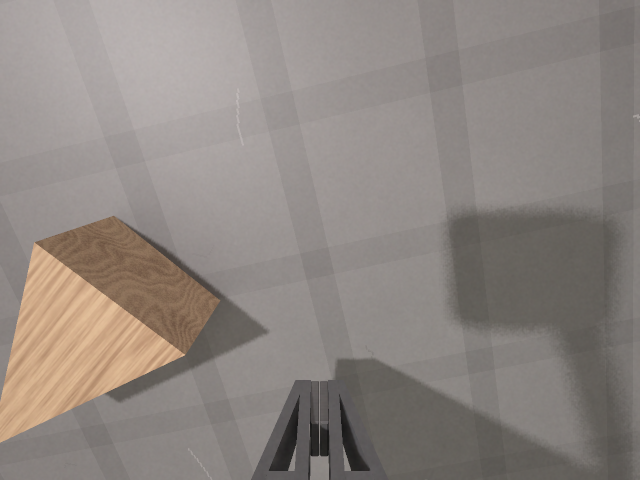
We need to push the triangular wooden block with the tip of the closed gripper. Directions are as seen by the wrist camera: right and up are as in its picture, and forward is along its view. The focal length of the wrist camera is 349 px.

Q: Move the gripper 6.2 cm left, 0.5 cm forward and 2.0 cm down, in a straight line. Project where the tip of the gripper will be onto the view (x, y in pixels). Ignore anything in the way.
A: [122, 452]

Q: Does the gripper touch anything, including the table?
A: No

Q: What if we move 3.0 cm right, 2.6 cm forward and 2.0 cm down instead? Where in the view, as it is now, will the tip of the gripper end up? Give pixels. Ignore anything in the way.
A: [399, 418]

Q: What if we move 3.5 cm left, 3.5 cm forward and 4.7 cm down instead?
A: [232, 475]

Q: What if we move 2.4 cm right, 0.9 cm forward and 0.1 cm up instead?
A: [392, 380]

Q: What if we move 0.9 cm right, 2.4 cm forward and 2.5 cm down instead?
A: [344, 435]
